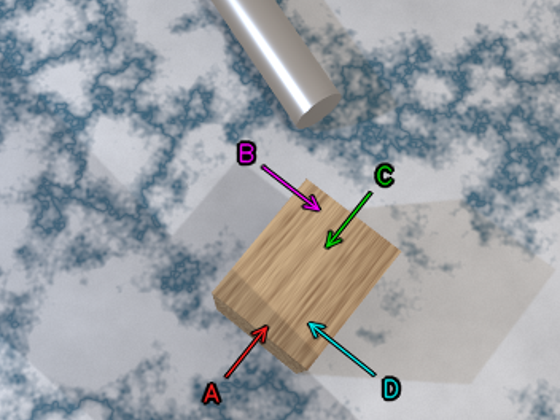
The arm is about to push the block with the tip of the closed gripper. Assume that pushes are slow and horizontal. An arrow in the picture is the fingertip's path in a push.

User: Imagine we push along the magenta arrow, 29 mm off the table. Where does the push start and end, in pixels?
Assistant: From [263, 167] to [318, 209]

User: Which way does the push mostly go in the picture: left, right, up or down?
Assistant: right

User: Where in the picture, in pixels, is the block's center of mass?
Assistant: [300, 282]

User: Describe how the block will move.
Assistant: It slides, and turns clockwise by about 25° (seen from above).
